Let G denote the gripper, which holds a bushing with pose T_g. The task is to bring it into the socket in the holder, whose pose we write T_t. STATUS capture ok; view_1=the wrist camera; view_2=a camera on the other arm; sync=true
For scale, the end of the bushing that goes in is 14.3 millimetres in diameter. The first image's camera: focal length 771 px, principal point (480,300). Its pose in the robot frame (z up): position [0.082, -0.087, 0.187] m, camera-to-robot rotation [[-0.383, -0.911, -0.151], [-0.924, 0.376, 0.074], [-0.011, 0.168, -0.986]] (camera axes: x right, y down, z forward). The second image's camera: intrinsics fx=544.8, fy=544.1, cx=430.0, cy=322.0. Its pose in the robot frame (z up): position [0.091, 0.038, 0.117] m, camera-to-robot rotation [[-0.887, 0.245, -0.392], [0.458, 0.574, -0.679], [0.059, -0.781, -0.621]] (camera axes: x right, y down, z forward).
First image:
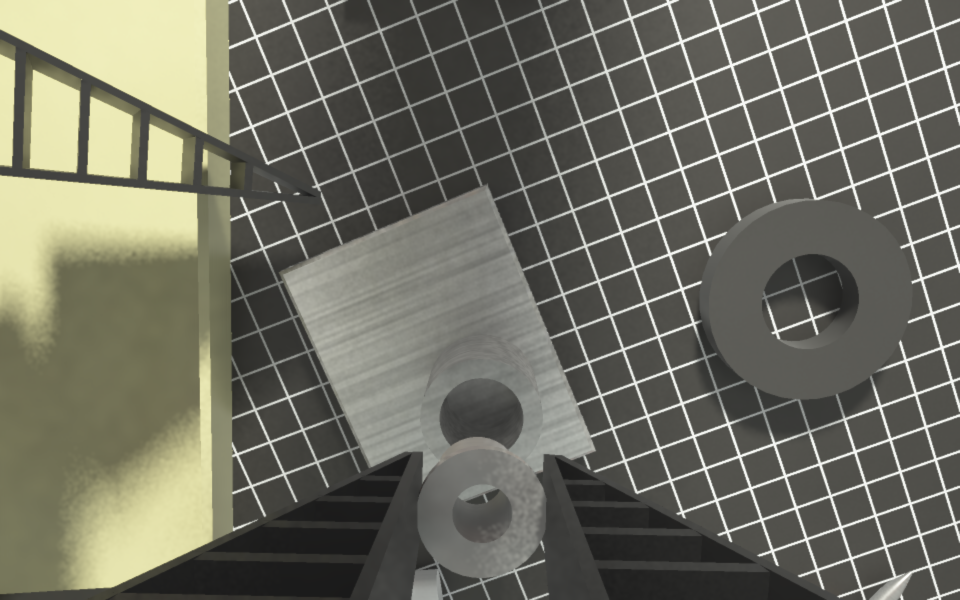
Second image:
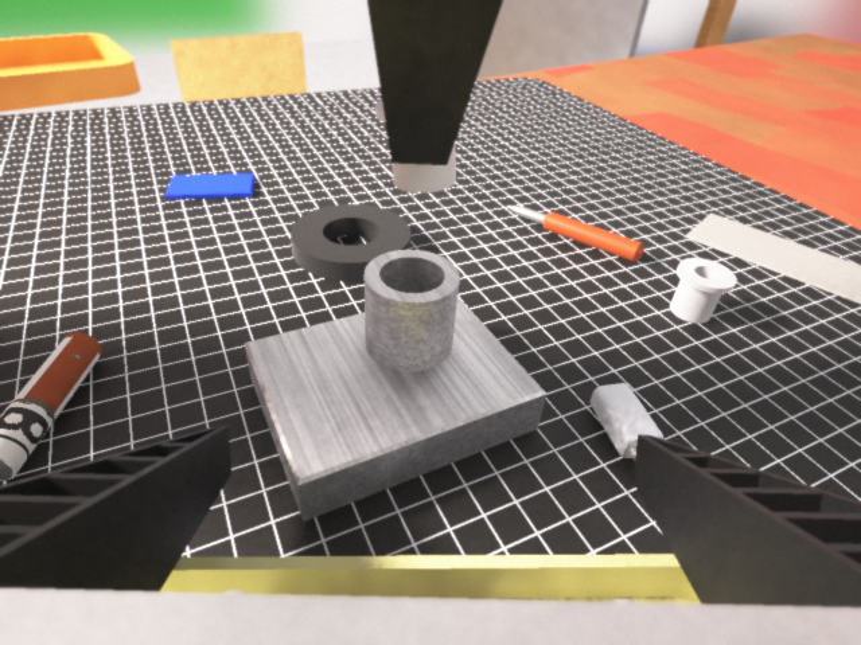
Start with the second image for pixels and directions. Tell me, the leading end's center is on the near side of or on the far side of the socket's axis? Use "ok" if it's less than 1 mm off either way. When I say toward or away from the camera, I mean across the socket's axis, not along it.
ok
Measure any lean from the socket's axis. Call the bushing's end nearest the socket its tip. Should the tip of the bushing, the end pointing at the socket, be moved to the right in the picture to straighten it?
No
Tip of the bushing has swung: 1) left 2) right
2
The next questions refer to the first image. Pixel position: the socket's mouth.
(481,418)
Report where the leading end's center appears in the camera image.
(476,478)
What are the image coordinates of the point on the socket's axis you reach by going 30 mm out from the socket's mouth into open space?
(479,477)
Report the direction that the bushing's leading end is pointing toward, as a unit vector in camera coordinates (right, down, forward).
[-0.05, -0.07, 1.00]
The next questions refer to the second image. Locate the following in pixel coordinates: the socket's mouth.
(412,274)
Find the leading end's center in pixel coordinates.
(424,180)
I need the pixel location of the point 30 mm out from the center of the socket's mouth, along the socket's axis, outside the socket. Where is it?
(417,162)
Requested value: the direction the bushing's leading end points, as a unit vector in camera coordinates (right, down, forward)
[0.04, 0.81, 0.58]
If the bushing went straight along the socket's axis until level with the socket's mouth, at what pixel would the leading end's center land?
(419,275)
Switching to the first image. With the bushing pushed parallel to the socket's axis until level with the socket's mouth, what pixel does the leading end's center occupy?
(478,427)
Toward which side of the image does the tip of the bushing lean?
Left
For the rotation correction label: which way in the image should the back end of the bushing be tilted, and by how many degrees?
Left, 3°
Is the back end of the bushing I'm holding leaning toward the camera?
Yes.
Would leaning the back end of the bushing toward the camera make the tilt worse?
Yes
